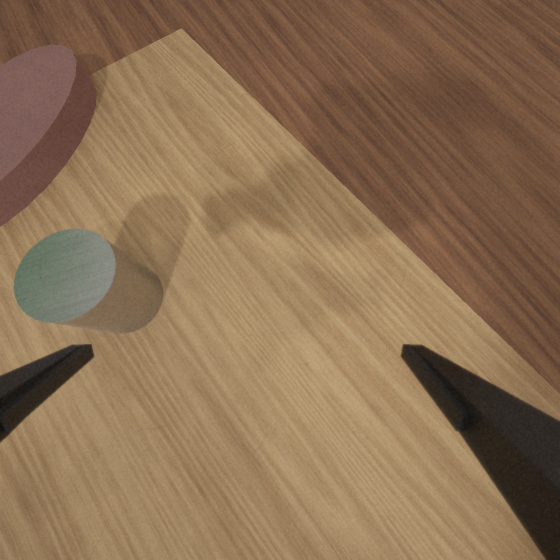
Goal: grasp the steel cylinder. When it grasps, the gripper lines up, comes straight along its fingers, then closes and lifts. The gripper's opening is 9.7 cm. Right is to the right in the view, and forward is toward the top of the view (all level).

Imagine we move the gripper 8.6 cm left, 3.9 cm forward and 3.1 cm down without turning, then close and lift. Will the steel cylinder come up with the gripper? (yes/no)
yes

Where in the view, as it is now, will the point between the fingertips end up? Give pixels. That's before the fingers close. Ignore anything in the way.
(76, 266)

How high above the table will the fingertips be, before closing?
4.6 cm

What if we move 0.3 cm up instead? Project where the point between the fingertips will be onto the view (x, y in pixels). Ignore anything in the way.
(246, 349)

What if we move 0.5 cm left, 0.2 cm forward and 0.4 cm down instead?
(234, 342)

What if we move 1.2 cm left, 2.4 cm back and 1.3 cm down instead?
(212, 424)

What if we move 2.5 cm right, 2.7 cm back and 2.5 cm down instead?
(319, 426)
